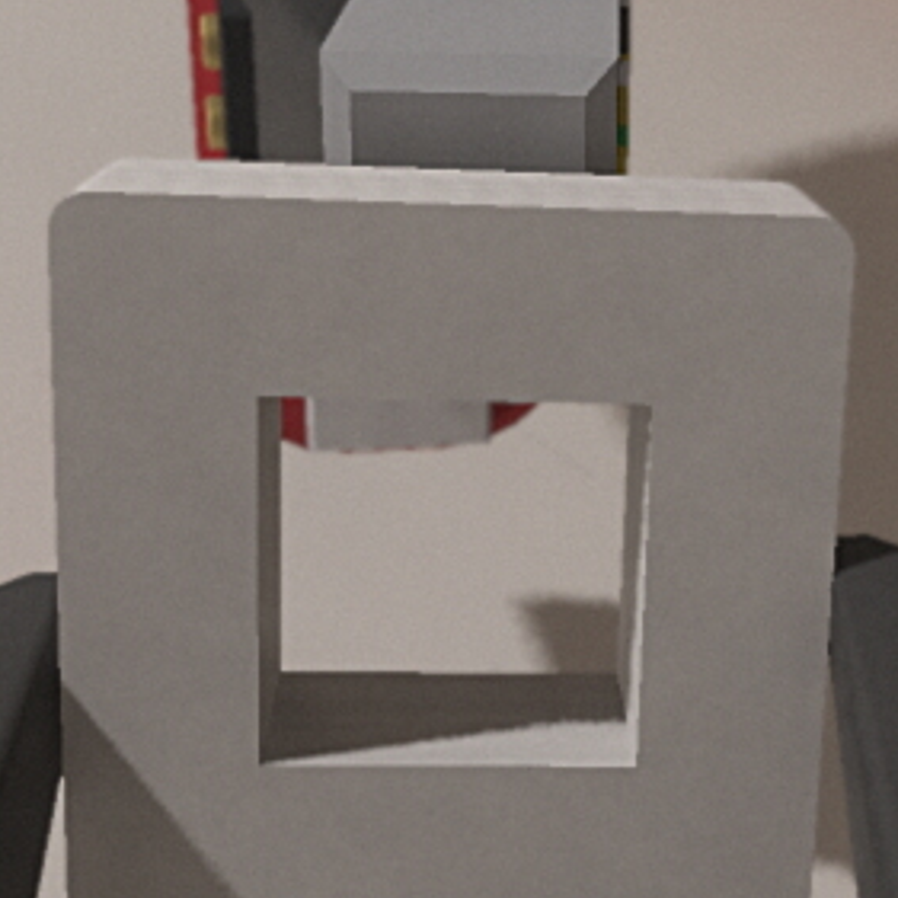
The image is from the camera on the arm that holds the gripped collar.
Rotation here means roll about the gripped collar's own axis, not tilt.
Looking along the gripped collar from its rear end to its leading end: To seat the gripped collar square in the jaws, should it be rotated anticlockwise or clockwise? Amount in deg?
5.0 degrees anticlockwise

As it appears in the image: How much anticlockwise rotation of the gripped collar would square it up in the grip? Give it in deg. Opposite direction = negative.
5.0

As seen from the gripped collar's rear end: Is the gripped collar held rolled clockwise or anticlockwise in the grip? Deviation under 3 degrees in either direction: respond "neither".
clockwise

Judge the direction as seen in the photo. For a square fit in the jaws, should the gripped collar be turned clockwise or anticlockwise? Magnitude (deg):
5.0 degrees anticlockwise
